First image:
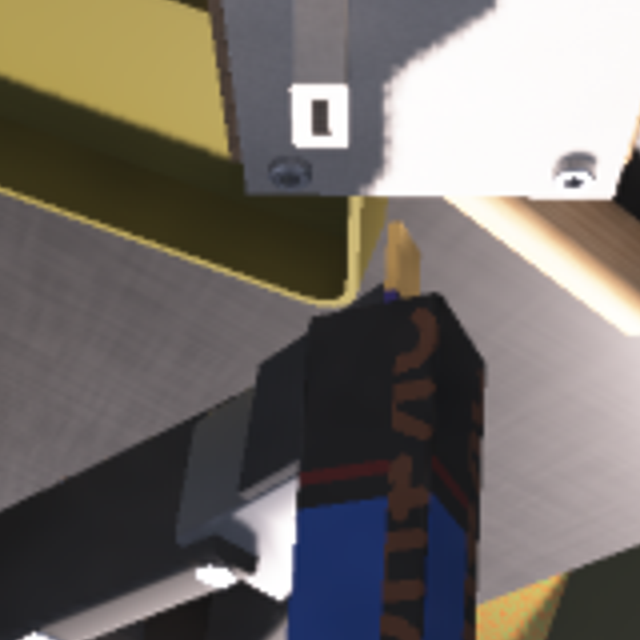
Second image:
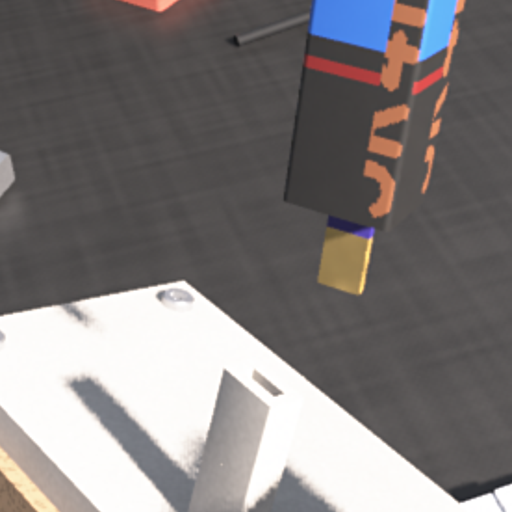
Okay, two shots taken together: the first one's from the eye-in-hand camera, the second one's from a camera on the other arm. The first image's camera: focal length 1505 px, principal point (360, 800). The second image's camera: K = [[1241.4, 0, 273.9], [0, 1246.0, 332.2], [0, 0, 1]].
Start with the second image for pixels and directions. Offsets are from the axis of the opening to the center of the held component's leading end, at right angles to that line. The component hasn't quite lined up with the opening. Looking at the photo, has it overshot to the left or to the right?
It has overshot to the right.

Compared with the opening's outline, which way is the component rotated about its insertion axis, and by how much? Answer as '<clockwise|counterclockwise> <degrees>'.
counterclockwise 24

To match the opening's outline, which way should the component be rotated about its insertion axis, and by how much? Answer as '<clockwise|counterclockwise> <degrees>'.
clockwise 24

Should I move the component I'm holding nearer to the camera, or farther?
I should move it nearer.

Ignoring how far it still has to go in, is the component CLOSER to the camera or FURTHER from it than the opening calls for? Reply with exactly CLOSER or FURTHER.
FURTHER

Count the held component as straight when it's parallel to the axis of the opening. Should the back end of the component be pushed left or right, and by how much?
Right, 6°

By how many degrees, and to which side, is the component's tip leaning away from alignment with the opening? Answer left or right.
6 degrees, right
